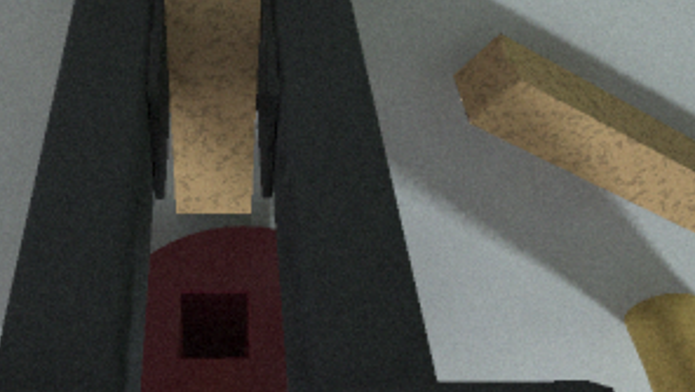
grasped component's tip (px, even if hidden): [213, 186]
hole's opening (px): [214, 323]
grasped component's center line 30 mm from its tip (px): [212, 33]
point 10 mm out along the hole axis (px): [214, 291]
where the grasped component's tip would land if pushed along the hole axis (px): [213, 296]

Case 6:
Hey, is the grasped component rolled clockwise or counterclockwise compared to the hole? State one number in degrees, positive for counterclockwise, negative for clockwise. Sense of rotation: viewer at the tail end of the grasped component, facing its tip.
0.0

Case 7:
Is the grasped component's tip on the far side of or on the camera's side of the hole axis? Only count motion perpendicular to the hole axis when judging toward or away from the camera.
far side
